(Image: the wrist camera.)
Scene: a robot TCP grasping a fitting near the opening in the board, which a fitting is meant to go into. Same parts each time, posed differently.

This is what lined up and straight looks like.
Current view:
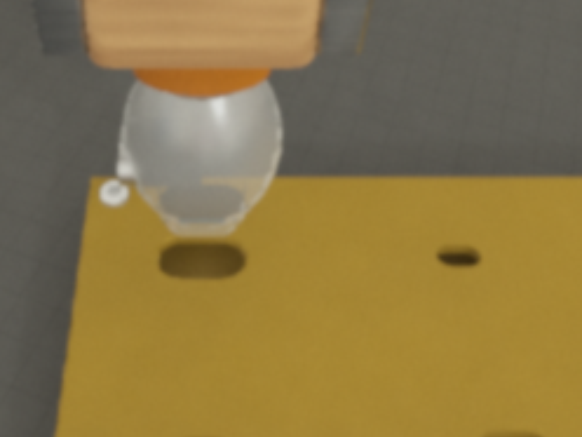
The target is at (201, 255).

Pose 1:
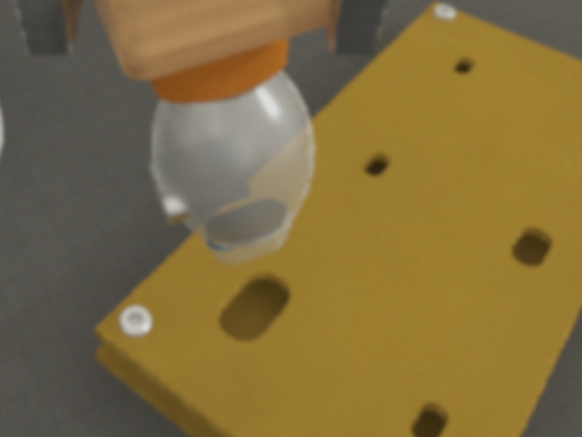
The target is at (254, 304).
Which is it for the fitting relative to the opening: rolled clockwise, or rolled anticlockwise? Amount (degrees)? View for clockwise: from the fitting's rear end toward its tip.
Clockwise, 34.1°
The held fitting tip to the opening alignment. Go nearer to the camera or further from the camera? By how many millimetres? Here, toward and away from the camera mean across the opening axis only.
Further, 2 mm
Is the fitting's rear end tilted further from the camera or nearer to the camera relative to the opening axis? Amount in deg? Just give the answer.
Further, 1.8°
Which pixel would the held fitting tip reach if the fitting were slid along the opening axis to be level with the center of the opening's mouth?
(242, 310)
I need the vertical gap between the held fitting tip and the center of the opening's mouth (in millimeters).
18 mm

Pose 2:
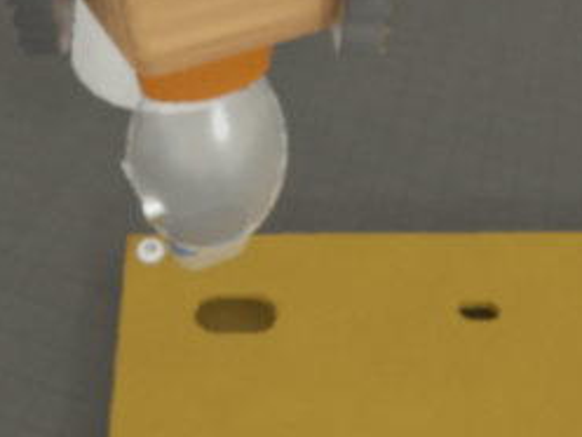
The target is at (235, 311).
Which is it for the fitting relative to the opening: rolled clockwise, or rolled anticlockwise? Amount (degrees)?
Anticlockwise, 25.5°
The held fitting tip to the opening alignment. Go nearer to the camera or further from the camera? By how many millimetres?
Further, 8 mm
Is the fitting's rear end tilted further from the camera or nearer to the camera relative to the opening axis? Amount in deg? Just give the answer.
Further, 4.8°
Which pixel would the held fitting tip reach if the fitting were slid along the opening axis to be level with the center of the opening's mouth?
(210, 344)
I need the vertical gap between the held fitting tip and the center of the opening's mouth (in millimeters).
28 mm

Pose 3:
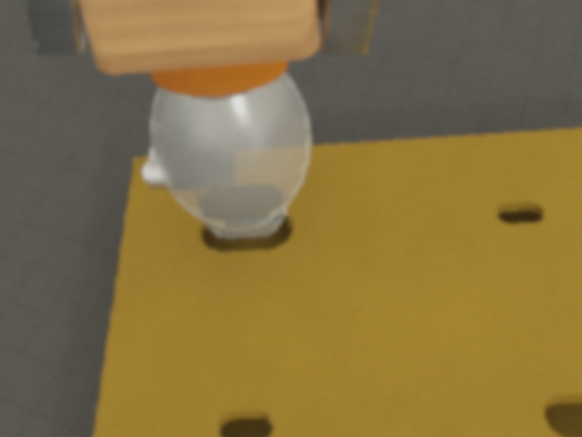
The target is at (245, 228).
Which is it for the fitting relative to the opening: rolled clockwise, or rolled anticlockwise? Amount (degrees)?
0.0°
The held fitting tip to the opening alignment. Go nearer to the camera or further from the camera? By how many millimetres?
0 mm
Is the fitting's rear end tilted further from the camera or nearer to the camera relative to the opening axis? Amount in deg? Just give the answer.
0.0°
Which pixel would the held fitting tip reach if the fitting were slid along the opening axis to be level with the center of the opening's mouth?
(245, 228)
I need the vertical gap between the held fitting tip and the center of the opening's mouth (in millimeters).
1 mm

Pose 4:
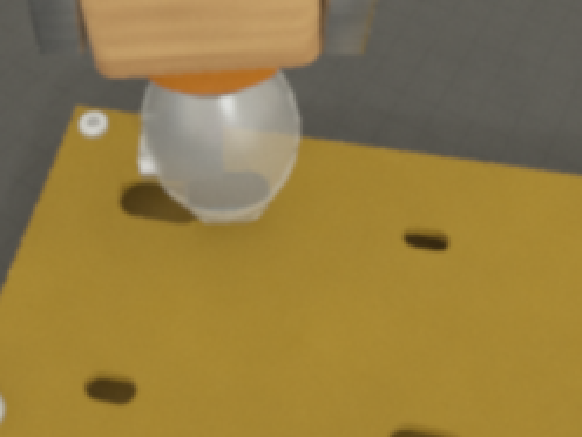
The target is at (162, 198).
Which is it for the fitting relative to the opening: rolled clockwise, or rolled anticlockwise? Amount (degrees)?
Anticlockwise, 11.0°
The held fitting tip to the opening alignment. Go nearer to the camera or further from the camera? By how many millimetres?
Further, 3 mm
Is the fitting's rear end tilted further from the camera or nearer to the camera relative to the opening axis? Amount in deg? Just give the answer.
Further, 1.1°
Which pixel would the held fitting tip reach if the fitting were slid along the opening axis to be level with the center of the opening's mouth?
(229, 210)
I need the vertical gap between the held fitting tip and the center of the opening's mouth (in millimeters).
1 mm

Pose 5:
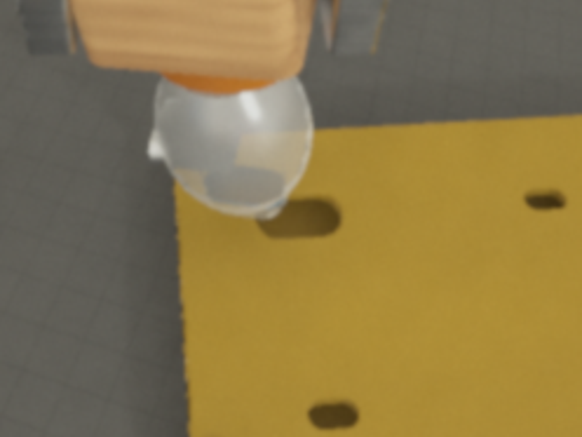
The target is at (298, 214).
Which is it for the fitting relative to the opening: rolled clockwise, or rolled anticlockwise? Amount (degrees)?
Clockwise, 18.6°
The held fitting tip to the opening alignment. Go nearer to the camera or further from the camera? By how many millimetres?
Further, 3 mm
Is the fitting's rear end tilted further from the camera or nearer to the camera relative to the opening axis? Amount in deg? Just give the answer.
Further, 1.8°
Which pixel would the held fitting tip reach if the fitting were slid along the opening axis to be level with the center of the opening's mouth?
(246, 218)
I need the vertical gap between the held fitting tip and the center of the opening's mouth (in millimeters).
6 mm

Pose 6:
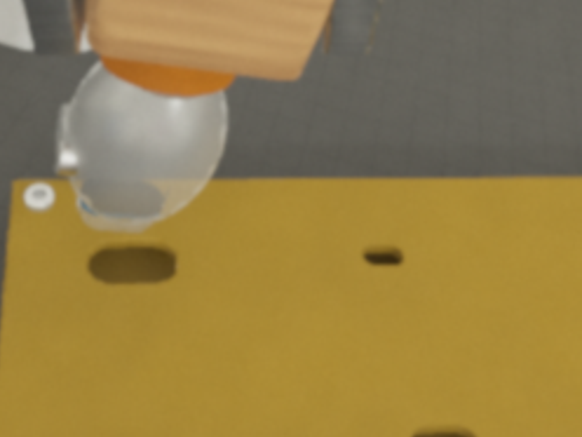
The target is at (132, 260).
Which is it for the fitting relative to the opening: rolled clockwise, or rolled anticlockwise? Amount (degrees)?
Anticlockwise, 0.7°
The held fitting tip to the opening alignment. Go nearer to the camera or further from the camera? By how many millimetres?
Nearer, 2 mm
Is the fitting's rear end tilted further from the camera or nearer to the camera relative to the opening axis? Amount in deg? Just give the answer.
Further, 0.3°
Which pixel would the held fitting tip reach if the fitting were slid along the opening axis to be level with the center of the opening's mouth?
(112, 248)
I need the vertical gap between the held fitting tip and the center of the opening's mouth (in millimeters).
9 mm

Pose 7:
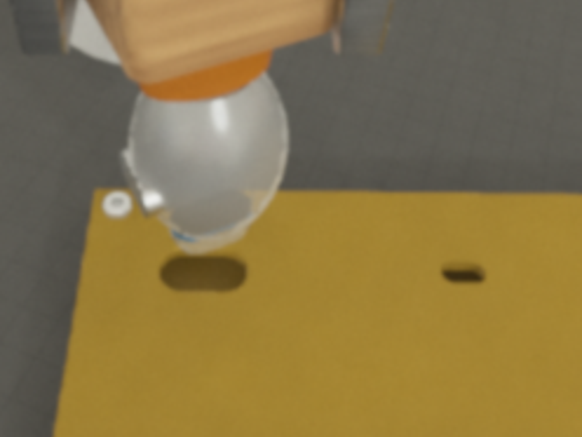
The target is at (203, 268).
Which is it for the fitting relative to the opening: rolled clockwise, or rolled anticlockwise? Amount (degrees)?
Anticlockwise, 24.6°
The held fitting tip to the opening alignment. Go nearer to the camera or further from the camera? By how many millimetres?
Further, 1 mm
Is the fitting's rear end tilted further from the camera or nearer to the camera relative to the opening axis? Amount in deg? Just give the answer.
Further, 2.3°
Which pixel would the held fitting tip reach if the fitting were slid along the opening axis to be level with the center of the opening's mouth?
(212, 274)
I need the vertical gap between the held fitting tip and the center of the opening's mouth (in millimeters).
12 mm
